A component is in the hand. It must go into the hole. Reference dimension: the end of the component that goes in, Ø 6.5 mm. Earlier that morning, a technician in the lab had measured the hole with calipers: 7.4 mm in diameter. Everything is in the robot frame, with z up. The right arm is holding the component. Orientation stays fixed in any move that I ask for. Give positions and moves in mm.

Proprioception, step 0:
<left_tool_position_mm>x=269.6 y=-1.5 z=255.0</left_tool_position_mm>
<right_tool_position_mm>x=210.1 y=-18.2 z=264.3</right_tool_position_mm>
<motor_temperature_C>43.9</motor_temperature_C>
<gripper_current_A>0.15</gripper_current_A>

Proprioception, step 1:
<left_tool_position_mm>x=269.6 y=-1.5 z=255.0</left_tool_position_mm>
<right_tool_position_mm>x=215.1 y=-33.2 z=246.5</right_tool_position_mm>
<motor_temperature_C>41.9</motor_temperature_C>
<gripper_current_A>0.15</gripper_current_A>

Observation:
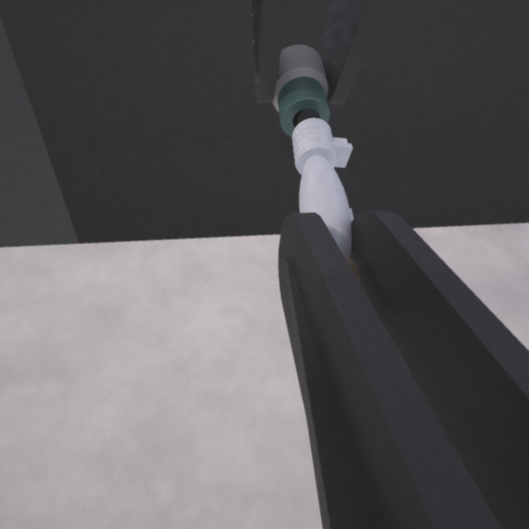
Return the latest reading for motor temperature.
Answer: 41.9 C
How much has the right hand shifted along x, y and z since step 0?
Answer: x=5.0 y=-15.0 z=-17.8
